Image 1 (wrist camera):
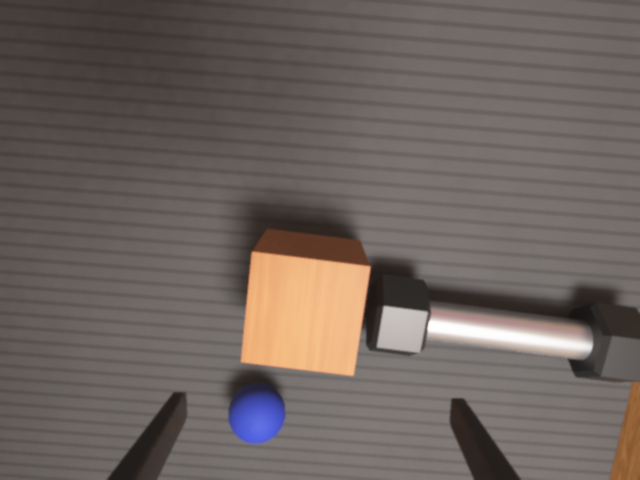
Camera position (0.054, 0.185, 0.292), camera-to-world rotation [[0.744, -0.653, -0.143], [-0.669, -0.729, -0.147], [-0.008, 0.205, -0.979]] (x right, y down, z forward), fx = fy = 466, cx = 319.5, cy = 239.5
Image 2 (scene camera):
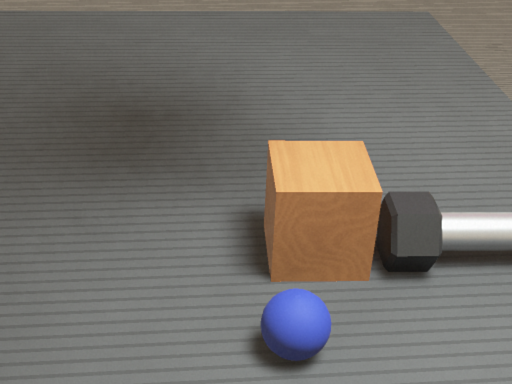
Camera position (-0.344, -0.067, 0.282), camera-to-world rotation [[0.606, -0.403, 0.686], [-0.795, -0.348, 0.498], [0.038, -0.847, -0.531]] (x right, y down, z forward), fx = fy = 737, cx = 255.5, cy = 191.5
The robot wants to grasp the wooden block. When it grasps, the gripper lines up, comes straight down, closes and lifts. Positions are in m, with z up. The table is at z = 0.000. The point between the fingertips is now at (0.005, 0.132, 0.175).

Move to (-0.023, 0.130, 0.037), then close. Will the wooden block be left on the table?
Yes.

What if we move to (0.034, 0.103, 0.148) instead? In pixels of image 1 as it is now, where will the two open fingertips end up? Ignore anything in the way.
(333, 366) and (552, 371)

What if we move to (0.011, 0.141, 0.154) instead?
(199, 338) and (430, 343)
